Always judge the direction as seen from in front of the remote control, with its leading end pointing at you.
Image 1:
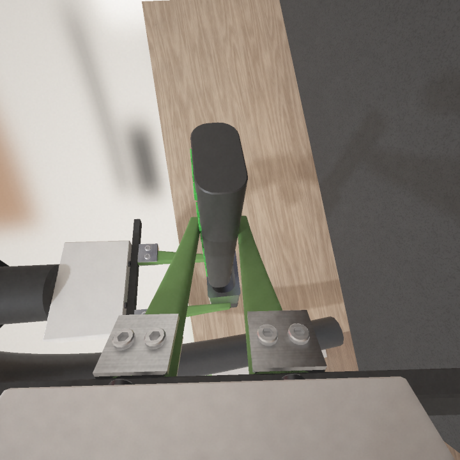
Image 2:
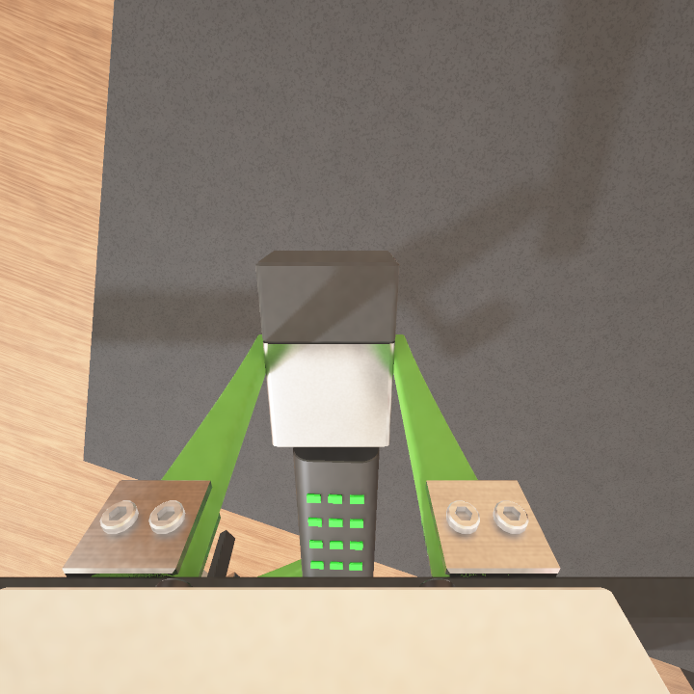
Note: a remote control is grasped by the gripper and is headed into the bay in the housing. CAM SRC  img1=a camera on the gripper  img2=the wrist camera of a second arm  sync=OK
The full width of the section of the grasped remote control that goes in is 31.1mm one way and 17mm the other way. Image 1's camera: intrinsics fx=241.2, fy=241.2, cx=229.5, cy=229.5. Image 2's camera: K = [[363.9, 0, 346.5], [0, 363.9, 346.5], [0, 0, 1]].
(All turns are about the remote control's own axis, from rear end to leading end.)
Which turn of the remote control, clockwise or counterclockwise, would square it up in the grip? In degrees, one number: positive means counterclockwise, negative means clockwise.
6
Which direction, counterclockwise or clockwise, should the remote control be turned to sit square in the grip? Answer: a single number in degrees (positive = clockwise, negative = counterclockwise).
-6
